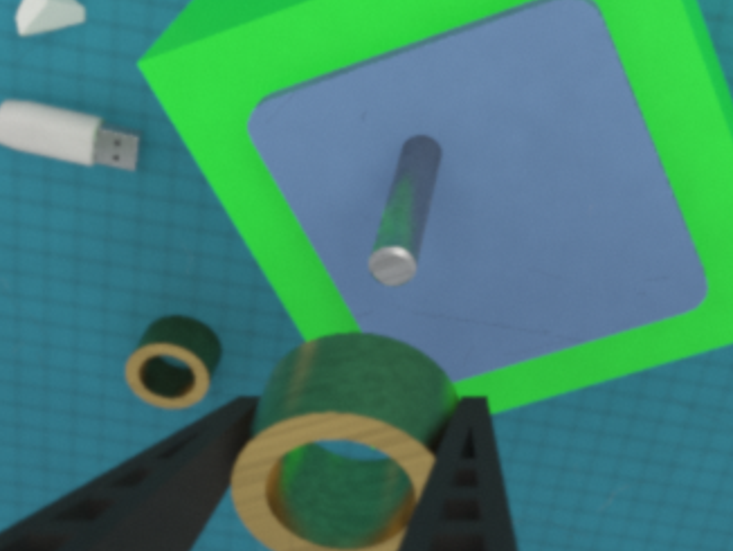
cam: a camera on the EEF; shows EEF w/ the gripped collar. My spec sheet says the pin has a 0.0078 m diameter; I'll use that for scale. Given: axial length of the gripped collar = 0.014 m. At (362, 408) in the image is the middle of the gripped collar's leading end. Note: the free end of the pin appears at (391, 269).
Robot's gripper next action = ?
It's lined up and straight, so slide it straight on.
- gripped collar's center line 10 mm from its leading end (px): (348, 467)
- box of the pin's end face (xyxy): [372, 253, 411, 285]
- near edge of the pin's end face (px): (395, 253)
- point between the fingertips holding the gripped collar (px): (363, 411)
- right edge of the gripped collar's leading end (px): (458, 428)
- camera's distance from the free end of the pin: 17.6 cm
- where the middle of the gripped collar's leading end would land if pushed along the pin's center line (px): (396, 271)
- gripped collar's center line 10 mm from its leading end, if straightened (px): (348, 467)
